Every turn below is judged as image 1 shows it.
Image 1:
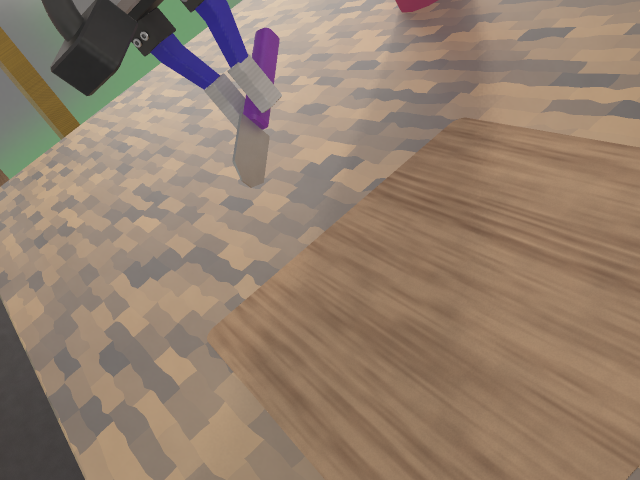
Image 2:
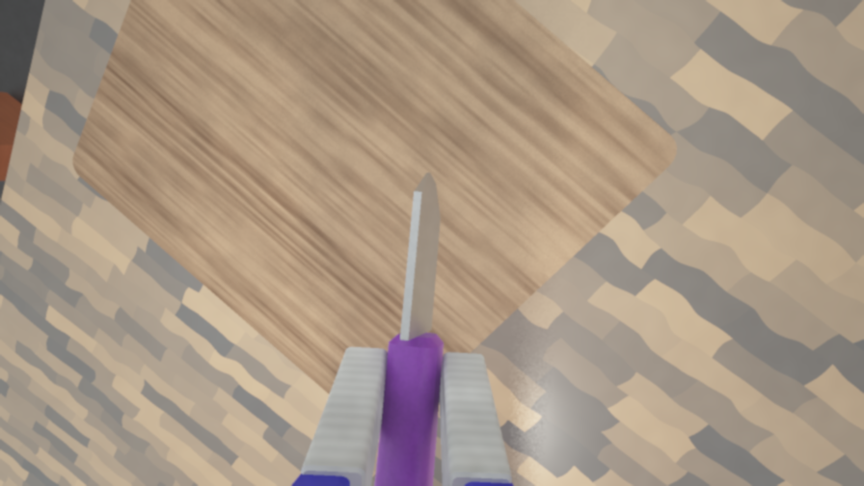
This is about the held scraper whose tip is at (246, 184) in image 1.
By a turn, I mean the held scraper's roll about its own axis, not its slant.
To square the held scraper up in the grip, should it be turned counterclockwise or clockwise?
Counterclockwise
